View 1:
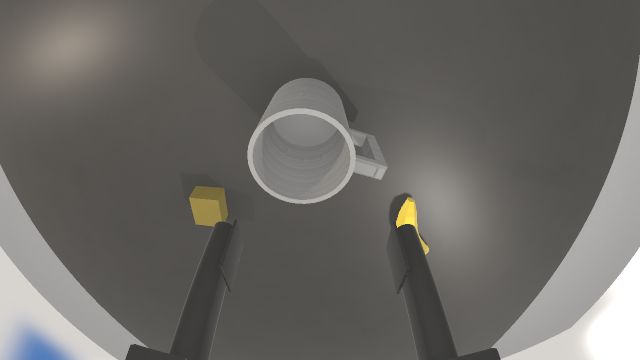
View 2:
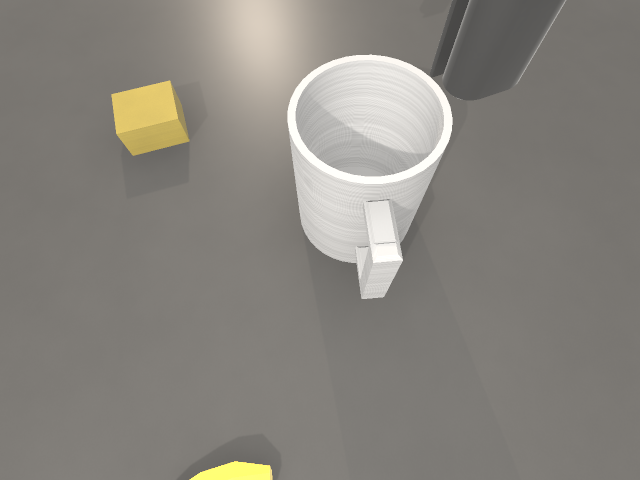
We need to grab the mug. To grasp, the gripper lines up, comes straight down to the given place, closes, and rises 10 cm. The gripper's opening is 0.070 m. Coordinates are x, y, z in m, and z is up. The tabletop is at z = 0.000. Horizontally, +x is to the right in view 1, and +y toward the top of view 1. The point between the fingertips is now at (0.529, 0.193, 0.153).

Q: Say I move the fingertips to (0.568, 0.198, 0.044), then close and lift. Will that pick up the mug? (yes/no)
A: yes

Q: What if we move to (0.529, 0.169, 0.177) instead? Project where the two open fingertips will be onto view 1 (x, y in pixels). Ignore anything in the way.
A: (240, 304) and (388, 305)

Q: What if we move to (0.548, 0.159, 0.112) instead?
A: (291, 226) and (395, 226)

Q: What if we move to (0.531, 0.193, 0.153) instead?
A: (243, 233) and (391, 235)

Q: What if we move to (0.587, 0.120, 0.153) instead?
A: (350, 310) and (446, 302)

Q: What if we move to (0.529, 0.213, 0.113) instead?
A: (251, 155) and (379, 157)

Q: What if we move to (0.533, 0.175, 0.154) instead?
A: (252, 259) and (389, 260)

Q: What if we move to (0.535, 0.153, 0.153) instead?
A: (263, 282) and (386, 282)
